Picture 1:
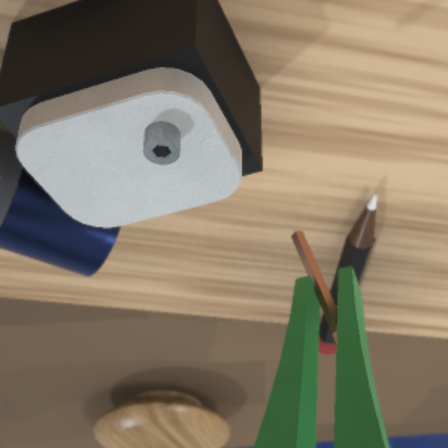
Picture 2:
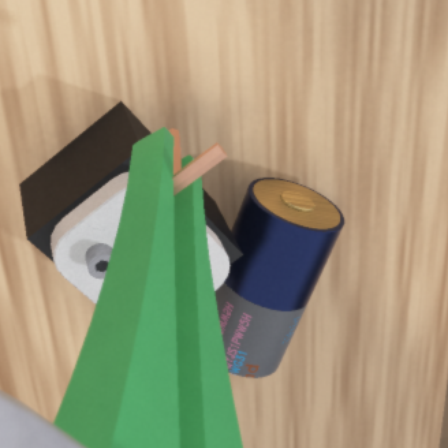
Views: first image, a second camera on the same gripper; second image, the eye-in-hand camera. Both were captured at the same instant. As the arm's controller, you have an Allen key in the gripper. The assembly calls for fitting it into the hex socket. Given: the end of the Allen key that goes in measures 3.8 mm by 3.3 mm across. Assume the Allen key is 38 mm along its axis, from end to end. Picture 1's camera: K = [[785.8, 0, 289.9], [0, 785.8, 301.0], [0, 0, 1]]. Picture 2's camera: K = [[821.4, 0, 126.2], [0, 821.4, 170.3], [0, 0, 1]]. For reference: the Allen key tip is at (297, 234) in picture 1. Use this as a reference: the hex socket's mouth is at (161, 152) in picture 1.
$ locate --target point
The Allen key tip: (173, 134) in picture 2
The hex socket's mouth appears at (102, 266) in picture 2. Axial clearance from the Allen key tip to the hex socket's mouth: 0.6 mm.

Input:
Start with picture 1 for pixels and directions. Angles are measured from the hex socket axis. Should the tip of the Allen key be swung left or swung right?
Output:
It should be swung right.
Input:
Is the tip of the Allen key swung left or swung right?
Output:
It's swung left.
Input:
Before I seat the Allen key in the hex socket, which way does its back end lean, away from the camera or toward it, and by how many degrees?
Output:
Toward the camera, by 9 degrees.
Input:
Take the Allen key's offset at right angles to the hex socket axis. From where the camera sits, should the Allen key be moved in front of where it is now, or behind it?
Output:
in front
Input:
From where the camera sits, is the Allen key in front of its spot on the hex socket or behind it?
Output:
behind
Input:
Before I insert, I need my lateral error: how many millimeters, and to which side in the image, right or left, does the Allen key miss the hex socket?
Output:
33.0 mm, right
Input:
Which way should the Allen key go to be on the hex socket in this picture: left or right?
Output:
left
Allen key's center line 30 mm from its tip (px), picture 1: (333, 318)
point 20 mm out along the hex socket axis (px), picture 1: (157, 221)
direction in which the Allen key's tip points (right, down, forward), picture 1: [-0.28, -0.72, 0.64]
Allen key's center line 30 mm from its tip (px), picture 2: (174, 174)
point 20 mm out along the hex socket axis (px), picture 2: (114, 312)
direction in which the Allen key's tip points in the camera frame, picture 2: [0.04, -0.33, 0.94]
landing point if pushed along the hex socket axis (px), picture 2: (172, 133)
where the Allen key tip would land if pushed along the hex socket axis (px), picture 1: (297, 233)
